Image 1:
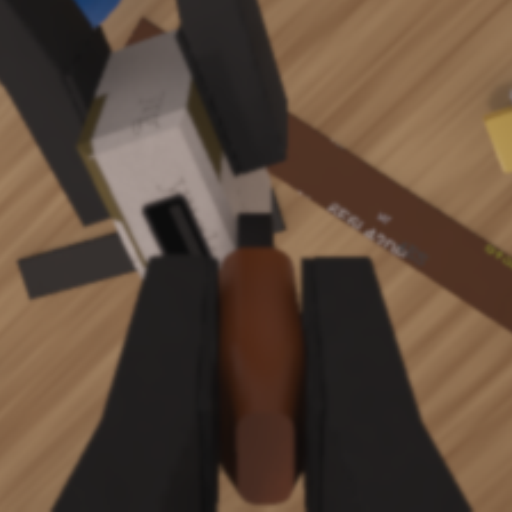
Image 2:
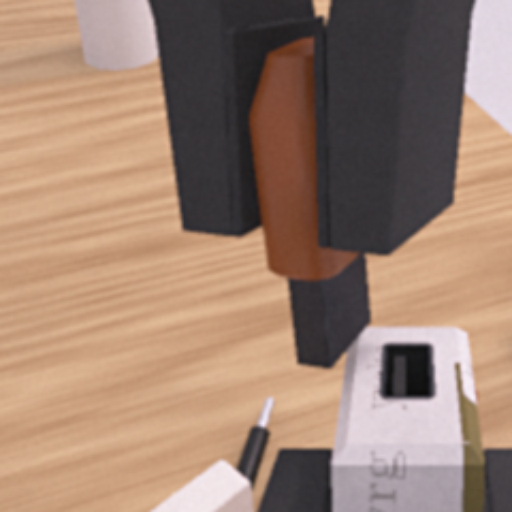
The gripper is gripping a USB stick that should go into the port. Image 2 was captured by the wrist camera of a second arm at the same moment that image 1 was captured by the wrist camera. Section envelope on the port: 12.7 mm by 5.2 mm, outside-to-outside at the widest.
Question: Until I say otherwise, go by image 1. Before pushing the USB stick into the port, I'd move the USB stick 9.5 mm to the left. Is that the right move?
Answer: Not yet. Swing the USB stick's rear end 2° to the left and 4° further from the camera, pivoting on its tip. Turn it 21° anticlockwise, as seen from its rear end. Then make that move, and slide it straight in.
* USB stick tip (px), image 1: (254, 254)
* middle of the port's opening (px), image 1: (181, 242)
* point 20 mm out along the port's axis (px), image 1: (166, 347)
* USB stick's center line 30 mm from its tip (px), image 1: (263, 416)
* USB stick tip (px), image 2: (335, 343)
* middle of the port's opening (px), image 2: (407, 369)
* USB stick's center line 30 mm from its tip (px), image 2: (311, 98)
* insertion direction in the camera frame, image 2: [0.00, 0.96, 0.29]
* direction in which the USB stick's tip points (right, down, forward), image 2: [0.06, 0.94, 0.33]
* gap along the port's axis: 1.3 mm
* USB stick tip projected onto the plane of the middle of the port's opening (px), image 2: (336, 353)
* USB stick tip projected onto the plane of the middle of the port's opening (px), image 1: (254, 248)

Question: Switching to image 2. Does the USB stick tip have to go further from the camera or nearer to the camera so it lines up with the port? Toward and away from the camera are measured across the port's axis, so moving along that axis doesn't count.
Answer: nearer

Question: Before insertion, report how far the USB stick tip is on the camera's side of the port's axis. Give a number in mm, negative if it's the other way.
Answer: -4.4
